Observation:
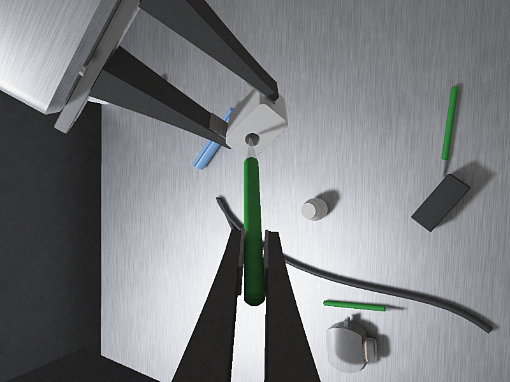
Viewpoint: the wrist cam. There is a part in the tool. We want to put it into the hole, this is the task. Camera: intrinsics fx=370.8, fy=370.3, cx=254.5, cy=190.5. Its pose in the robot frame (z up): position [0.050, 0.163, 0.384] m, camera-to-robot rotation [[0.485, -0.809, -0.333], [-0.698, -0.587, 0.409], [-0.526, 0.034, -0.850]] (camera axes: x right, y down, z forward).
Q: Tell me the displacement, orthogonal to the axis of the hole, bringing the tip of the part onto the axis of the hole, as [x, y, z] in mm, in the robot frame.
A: [-1.0, -0.9, -1.3]
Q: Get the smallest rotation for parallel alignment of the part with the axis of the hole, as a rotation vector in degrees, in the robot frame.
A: [-2, 1, 0]
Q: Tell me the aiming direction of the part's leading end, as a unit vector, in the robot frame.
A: [0.27, 0.71, -0.65]
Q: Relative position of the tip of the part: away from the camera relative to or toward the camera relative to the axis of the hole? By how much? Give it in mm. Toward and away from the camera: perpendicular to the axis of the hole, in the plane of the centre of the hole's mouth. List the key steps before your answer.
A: Leading end at [250, 138], hole at [252, 139]
Gap along the axis ≈ 1.9 mm
Pushed straight in, it lands at [250, 136]
Its miss has a component of 3.0 px toward the camera
Scale that way ≈ 1.9 px/mm
Offset = 3.0 / 1.9 = 1.6 mm
Answer: Toward, 1.6 mm
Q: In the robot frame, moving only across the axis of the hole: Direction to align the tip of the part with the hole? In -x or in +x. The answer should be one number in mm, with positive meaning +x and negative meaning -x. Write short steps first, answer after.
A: Move right ≈ 0.9 mm, along [0.45, -0.71, -0.54]
Move away from the camera ≈ 1.6 mm, along [-0.85, -0.17, -0.50]
x: 0.9 × 0.45 + 1.6 × -0.85 = -1.0 mm
Answer: -1.0
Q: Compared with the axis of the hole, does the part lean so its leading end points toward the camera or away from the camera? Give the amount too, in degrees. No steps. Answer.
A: Toward, 1°
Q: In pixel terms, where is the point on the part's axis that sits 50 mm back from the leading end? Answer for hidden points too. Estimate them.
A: [252, 218]
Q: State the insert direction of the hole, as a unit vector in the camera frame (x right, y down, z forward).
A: [0.01, -0.64, 0.77]
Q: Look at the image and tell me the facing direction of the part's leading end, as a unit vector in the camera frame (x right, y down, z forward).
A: [-0.02, -0.65, 0.76]
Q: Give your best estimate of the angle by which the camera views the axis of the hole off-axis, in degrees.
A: 32°
